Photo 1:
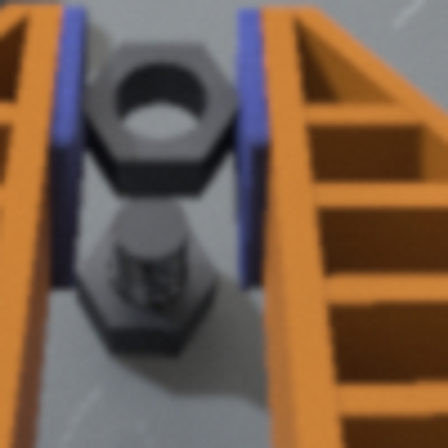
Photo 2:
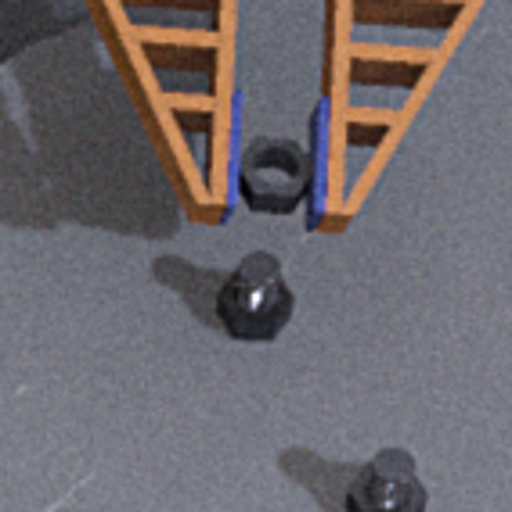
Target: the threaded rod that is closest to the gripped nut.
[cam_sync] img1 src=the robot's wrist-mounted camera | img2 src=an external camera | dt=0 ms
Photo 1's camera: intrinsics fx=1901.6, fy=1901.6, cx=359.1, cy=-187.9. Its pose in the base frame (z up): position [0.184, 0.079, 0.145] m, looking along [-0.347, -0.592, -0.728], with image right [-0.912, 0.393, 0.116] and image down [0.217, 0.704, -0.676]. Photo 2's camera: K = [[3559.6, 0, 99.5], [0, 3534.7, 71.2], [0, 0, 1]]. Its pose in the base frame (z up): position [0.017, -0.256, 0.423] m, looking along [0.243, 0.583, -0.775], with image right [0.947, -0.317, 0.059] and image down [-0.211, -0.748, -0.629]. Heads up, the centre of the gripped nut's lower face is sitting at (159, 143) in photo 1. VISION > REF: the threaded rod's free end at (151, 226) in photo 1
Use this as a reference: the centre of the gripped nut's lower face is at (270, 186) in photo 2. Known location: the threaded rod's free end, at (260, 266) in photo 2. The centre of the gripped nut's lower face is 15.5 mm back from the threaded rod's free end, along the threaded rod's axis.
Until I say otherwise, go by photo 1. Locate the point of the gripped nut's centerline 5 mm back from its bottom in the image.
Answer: (160, 100)
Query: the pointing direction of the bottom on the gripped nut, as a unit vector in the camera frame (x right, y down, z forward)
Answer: [-0.08, 0.70, 0.71]
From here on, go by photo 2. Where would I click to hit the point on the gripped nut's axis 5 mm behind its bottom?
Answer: (275, 166)
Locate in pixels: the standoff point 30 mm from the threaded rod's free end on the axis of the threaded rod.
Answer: (281, 137)
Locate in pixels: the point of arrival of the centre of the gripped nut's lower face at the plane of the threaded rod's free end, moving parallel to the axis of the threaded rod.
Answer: (260, 252)
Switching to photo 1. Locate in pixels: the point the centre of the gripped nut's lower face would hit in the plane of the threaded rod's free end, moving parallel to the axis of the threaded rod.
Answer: (151, 256)
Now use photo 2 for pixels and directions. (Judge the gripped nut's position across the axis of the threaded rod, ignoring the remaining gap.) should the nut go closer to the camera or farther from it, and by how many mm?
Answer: closer to the camera, 2.5 mm
